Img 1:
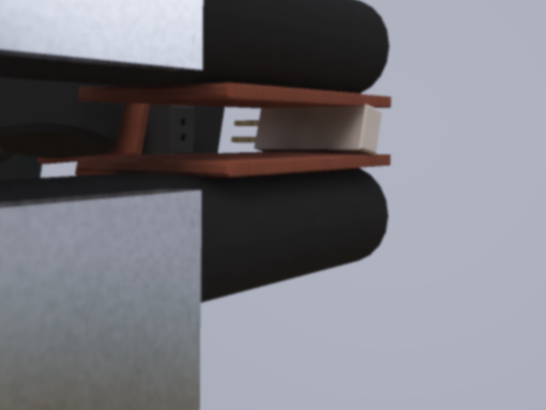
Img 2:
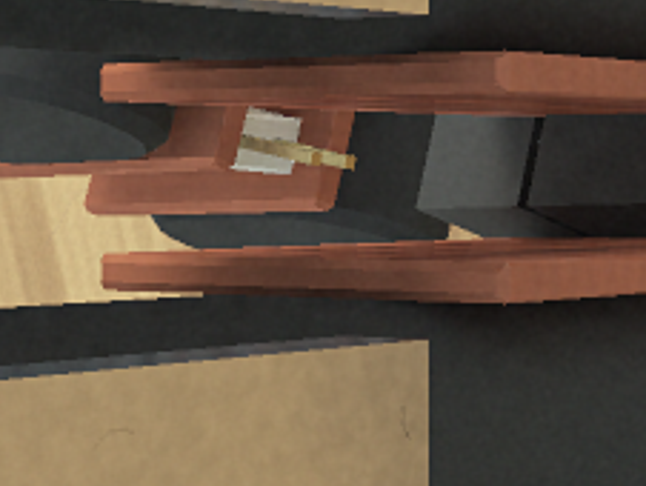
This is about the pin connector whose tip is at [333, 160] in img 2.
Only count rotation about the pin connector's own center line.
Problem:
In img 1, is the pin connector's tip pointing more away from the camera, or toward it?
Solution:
Away
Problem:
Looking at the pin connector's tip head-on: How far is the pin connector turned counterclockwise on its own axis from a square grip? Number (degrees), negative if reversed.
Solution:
13
